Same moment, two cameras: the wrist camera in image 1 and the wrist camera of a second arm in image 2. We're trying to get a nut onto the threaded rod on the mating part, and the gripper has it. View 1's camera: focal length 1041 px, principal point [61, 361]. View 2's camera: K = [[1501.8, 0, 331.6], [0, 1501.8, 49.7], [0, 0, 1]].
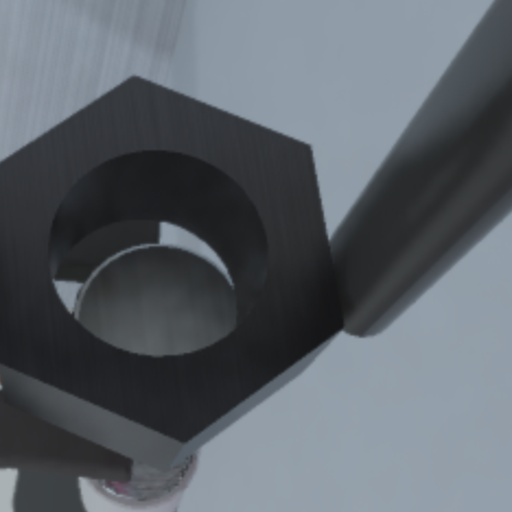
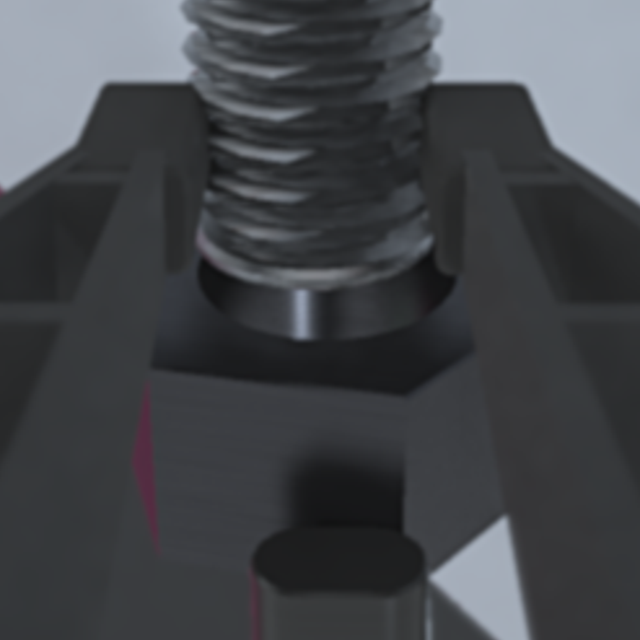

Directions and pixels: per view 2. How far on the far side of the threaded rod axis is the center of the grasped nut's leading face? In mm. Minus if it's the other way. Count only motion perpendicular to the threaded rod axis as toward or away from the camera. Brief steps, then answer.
View 2: leading end at [327, 267], threaded rod at [314, 235]
View 1: leading end at [142, 306], threaded rod at [160, 322]
Let g be the gap along the axis, d the offset away from view 2's camera, and s the offset to the right in view 2
s ≈ 1.2 mm
In view 2 it looks 3.0 mm out along the axis: 0.9 g - 0.44 d = 3.0
In view 1 it looks -2.6 mm across the axis (right is positive): 1.0 d - 0.06 s = -2.6
Solving: g = 2.1 mm, d = -2.5 mm
Answer: -2.5

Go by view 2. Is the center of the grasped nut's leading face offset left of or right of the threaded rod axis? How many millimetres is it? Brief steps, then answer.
Leading end at [327, 267], threaded rod at [314, 235]
Gap along the axis ≈ 2.1 mm
Pushed straight on, it lands at [327, 247]
Its miss has a component of 12.7 px right
Scale that way ≈ 10.55 px/mm
Offset = 12.7 / 10.55 = 1.2 mm
Answer: 1.2 mm right

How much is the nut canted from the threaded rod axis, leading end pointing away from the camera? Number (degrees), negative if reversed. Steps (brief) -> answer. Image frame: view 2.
Leading end at [327, 267]
20 mm back along its center line: [329, 443]
If it were straight, that would be at [329, 448]
The difference has a component of 5.5 px away from the camera
At about 5.84 px/mm, that's 5.5 / 5.84 = 0.9 mm
Its tail end leans asin(0.9 / 20) = 3° that way, so its leading end points toward the camera
Answer: -3
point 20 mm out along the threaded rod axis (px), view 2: [316, 416]
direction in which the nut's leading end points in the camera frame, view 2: [-0.01, -0.93, -0.37]
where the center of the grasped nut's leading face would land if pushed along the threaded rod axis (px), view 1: [142, 311]

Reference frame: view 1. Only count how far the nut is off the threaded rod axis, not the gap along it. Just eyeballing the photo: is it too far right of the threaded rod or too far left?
It's too far left.

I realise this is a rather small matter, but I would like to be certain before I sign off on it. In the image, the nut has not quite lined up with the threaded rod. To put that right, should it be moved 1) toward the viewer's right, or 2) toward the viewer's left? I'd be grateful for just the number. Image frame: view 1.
1
